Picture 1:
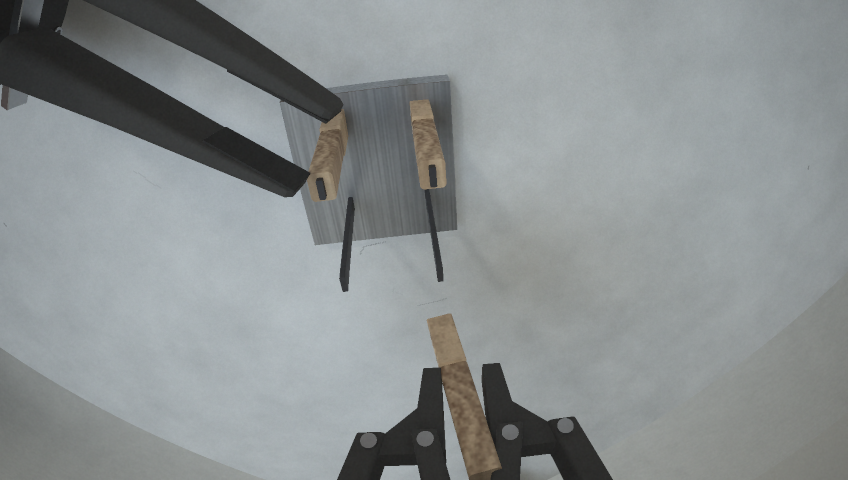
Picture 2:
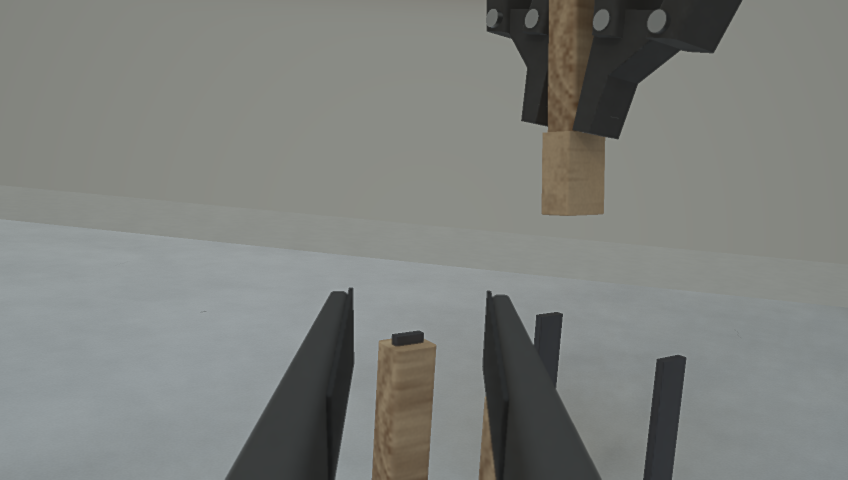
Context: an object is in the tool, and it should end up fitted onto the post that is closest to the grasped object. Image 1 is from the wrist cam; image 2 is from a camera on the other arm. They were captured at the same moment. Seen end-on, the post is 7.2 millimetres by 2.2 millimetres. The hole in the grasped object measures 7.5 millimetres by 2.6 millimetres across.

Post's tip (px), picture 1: (440, 274)
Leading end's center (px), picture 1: (441, 328)
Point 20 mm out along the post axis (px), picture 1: (446, 313)
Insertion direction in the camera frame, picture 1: [-0.08, -0.59, 0.80]
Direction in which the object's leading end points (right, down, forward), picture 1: [-0.19, -0.58, 0.79]
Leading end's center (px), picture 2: (572, 214)
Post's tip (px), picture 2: (549, 314)
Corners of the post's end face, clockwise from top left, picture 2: (535, 314), (557, 311), (563, 314), (541, 317)
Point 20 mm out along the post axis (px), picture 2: (556, 232)
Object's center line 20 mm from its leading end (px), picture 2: (574, 128)
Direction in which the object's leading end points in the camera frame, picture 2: [0.00, 1.00, 0.08]
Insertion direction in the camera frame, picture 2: [-0.06, 0.98, 0.17]
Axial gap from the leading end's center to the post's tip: 25 mm
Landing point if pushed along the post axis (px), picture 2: (563, 315)
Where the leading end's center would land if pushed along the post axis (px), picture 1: (434, 279)
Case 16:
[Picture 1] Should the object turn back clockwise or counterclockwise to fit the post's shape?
clockwise
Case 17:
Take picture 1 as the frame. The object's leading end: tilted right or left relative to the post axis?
Left
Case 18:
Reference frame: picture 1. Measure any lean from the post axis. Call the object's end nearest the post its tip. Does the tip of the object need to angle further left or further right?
Further right
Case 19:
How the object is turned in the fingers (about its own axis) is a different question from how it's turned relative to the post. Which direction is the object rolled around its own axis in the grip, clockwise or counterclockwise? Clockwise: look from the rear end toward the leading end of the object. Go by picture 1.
Counterclockwise
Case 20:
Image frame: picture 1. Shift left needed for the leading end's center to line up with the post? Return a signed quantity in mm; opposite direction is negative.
-2
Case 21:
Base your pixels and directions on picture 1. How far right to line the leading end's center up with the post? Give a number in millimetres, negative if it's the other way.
+2
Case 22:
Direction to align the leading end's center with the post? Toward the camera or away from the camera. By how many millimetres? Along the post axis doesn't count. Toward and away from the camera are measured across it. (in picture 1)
Toward, 2 mm
